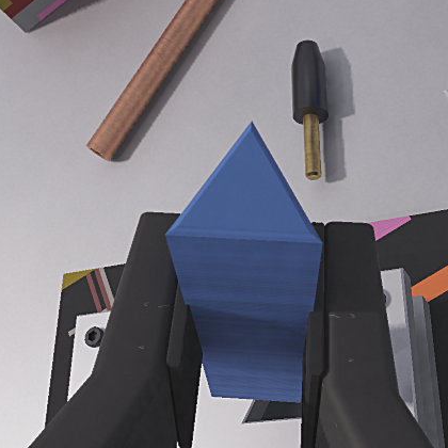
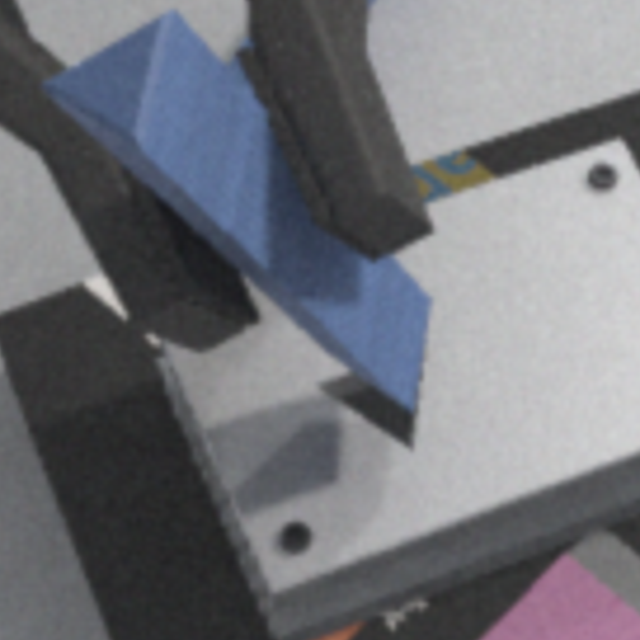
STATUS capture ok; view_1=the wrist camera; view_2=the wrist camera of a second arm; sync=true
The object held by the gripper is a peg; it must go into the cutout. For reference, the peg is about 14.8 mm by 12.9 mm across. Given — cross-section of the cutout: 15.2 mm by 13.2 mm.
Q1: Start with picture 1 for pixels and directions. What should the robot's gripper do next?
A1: Tilt the peg's rear end 22 deg to the left and 2 deg toward the top of the picture, pivoting on its tip. Twist it 4 deg anticlockwise, as seen from its rear end. Shift the peg 0.8 mm to the right and 0.8 mm toward the bottom of the picture. Then guide it straight in.
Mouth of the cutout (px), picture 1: (283, 393)
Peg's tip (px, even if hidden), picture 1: (257, 374)
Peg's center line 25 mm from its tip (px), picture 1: (254, 333)
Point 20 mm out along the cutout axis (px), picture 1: (237, 363)
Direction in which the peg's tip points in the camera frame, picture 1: [0.04, 0.49, 0.87]
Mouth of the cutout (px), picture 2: (383, 392)
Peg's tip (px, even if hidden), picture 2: (392, 357)
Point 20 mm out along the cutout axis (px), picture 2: (384, 312)
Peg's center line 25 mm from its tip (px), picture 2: (314, 277)
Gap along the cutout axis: 9.9 mm
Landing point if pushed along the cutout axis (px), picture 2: (392, 395)
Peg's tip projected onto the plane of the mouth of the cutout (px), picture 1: (278, 388)
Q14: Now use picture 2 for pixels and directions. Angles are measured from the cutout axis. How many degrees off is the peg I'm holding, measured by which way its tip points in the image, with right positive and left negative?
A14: 21°
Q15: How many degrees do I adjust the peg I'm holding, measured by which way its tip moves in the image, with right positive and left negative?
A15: -21°
